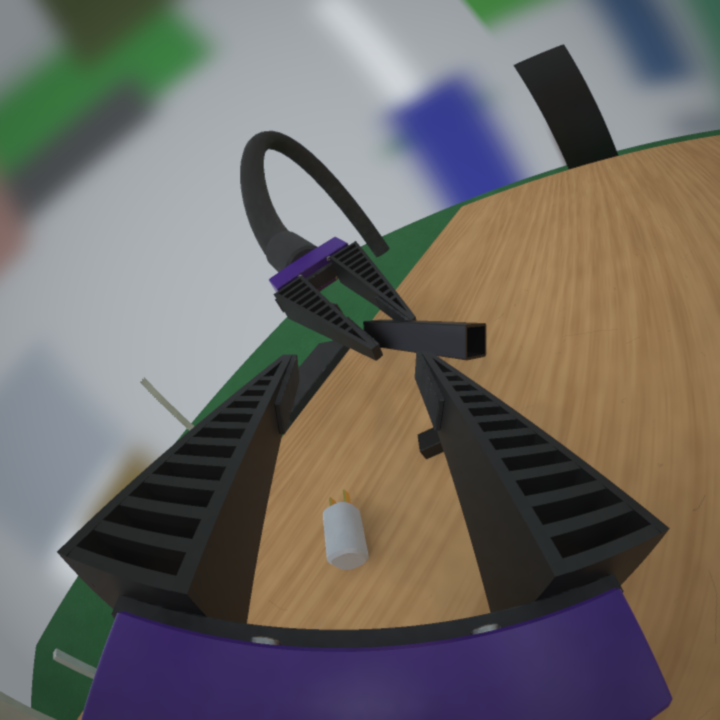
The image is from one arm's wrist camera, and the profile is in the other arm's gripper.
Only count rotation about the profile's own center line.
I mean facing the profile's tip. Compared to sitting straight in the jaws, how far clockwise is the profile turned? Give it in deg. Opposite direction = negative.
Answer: 32
